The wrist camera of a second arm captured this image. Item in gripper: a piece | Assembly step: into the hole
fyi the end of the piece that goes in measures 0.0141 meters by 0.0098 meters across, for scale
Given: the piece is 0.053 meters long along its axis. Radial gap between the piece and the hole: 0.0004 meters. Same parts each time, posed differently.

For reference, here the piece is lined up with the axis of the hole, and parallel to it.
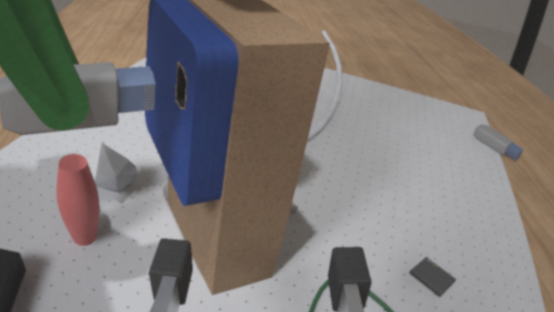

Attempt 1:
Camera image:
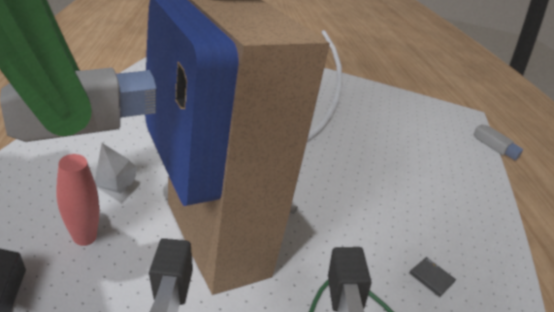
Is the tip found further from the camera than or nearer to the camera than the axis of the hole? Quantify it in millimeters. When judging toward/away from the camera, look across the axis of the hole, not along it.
further, 2 mm

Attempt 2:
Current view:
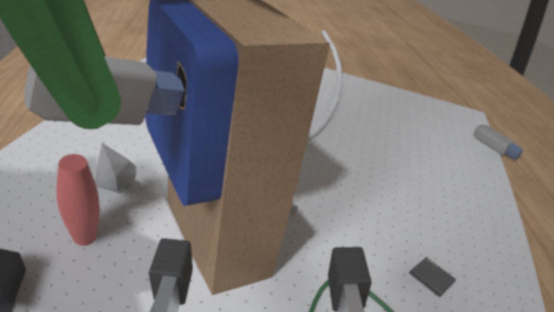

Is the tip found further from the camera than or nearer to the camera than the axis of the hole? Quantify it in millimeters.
further, 2 mm

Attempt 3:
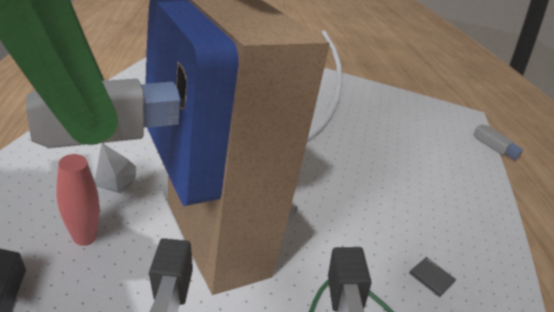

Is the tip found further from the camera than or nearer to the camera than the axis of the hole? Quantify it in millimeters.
further, 3 mm
